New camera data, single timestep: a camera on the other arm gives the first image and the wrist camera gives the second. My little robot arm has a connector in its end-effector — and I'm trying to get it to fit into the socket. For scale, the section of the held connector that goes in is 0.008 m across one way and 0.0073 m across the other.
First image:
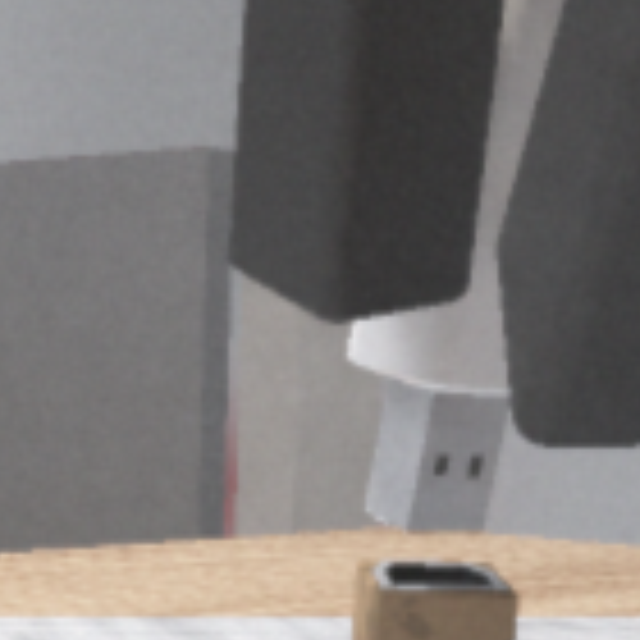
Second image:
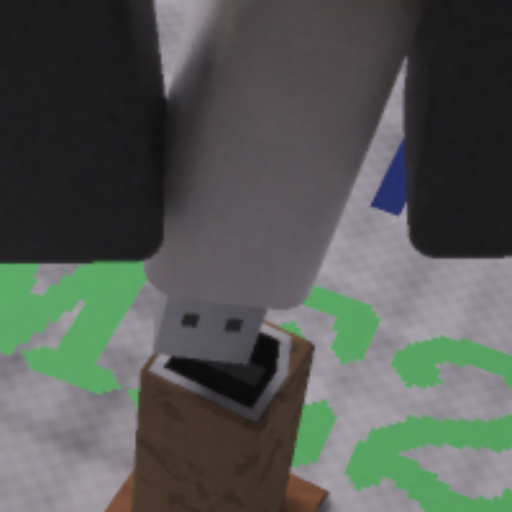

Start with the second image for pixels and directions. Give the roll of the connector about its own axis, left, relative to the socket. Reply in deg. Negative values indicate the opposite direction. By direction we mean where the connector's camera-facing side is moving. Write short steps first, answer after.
Across its tip, its midline runs from (153, 319) to (246, 330)
Matched to the socket, that would run from (159, 301) to (241, 347)
So it's rolled about 28° right
=> -28

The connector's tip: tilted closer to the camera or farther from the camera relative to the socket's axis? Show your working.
If it were straight, the connector would be seen about 39° from end-on
It's seen about 36° from end-on
Its tail end leans 39 - 36 = 3° closer to the camera, so its tip points farther from the camera
=> Farther

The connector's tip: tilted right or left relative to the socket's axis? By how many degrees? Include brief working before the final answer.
Tip at (200, 324)
30 mm back along its center line: (276, 85)
If it were straight, that would be at (229, 59)
The difference has a component of 49.6 px right
At about 14.29 px/mm, that's 49.6 / 14.29 = 3.5 mm
Its tail end leans asin(3.5 / 30) = 7° that way, so its tip points left
=> Left, 7°

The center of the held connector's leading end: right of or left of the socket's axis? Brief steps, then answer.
Tip at (200, 324), socket at (228, 357)
Gap along the axis ≈ 5.0 mm
Pushed straight in, it lands at (196, 360)
Its miss has a component of 31.7 px left
Scale that way ≈ 11.53 px/mm
Offset = 31.7 / 11.53 = 2.7 mm
=> Left
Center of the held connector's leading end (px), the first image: (417, 521)
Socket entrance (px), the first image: (435, 575)
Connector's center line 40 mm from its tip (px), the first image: (518, 24)
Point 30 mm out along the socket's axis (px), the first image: (461, 213)
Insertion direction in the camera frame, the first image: [-0.02, 0.96, 0.27]
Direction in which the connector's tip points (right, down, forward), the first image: [-0.15, 0.95, 0.28]
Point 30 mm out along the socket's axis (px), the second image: (262, 107)
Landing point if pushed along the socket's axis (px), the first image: (413, 580)

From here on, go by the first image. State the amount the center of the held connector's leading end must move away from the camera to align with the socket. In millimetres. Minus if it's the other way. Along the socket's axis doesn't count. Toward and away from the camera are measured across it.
2.2

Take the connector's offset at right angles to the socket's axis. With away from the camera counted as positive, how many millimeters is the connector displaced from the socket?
-2.2 mm

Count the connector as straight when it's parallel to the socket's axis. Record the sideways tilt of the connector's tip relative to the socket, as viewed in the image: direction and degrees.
Left, 7°

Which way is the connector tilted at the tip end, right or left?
Left
